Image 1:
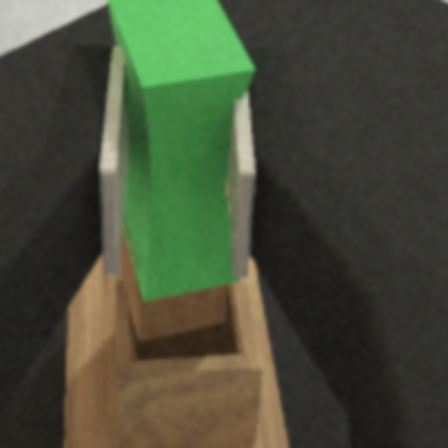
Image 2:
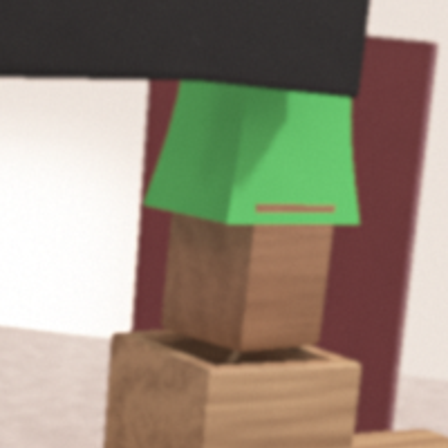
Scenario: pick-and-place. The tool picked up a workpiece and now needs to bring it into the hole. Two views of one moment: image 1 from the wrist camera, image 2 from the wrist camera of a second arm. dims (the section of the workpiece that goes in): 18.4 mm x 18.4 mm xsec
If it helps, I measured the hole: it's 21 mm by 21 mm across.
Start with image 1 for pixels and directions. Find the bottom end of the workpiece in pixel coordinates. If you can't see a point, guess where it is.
(170, 298)

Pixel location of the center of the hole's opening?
(183, 310)

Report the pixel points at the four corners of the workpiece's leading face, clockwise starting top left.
(122, 274), (198, 258), (222, 323), (140, 340)

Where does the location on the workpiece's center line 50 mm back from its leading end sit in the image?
(173, 118)

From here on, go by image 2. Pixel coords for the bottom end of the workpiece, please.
(239, 337)

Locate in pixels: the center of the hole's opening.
(235, 347)

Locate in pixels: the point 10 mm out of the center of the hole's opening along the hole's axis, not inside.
(240, 286)

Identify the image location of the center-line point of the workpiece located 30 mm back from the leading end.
(260, 153)

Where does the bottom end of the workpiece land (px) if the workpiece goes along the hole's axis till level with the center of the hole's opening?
(239, 343)

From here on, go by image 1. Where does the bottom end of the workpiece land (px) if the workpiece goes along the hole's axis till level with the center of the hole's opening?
(170, 301)

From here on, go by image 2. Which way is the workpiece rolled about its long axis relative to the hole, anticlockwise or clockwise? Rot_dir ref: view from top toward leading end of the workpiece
Anticlockwise

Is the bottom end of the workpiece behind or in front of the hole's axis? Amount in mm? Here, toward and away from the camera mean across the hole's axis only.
Behind, 3.6 mm

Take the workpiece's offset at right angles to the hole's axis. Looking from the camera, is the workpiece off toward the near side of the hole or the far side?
Far side

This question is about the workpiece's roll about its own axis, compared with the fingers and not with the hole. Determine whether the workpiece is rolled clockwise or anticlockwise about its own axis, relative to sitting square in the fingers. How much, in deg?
Anticlockwise, 16°

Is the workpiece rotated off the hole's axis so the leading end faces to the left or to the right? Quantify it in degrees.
Left, 1°

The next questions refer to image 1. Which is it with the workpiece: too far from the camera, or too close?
Too far from the camera, 2.3 mm.
